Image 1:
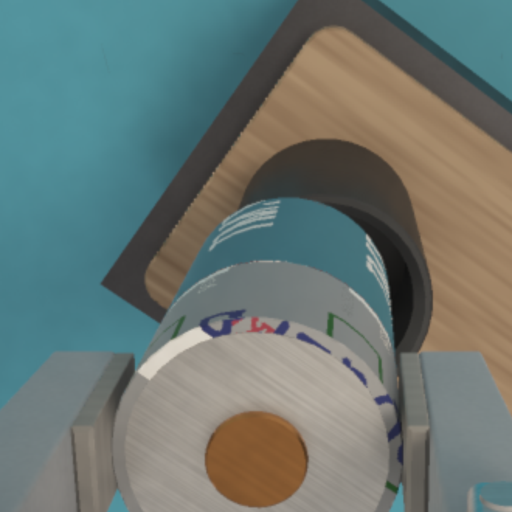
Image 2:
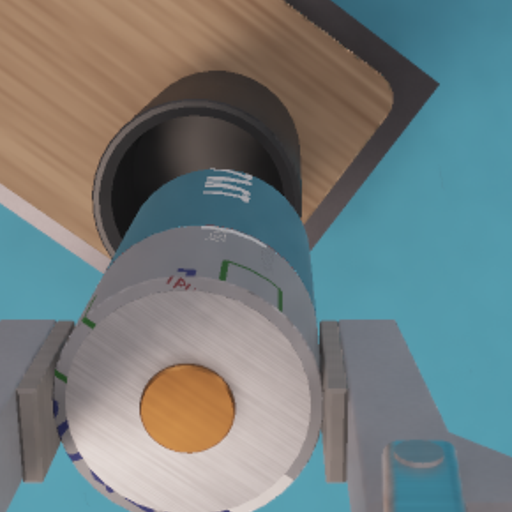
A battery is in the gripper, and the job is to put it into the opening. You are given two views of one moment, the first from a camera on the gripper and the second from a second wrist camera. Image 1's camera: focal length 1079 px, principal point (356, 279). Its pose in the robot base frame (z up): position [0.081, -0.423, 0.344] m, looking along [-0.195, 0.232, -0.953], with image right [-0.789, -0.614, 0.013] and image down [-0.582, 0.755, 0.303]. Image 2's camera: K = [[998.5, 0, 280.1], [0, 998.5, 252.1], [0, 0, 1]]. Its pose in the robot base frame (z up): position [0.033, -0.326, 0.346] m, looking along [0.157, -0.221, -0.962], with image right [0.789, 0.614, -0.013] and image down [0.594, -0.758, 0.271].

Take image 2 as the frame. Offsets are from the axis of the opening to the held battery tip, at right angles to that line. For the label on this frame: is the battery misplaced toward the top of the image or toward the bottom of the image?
Bottom
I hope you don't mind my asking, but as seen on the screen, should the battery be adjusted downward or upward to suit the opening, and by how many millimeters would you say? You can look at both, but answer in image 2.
Upward, 6.6 mm
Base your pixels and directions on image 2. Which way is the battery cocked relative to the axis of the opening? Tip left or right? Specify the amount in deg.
Left, 1 degree
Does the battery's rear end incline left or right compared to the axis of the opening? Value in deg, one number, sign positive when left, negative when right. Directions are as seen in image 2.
-1
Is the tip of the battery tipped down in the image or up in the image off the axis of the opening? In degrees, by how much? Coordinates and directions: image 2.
Up, 1 degree
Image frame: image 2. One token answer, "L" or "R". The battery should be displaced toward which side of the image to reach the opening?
L
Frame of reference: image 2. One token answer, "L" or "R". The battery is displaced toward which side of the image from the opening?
R
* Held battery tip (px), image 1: (289, 294)
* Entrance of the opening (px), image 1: (321, 303)
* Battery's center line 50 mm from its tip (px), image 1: (265, 417)
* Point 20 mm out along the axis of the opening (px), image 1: (319, 343)
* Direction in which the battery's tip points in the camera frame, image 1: [0.00, -0.29, 0.96]
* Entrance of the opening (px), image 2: (196, 204)
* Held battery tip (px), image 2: (218, 258)
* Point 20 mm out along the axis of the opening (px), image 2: (185, 230)
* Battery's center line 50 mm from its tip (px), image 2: (195, 370)
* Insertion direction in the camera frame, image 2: [0.01, -0.27, 0.96]
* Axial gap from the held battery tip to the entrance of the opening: 14.4 mm
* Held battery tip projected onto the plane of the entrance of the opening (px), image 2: (223, 238)
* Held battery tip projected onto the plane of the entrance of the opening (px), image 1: (293, 268)
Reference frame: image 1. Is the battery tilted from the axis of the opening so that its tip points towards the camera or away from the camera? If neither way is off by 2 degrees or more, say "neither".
neither
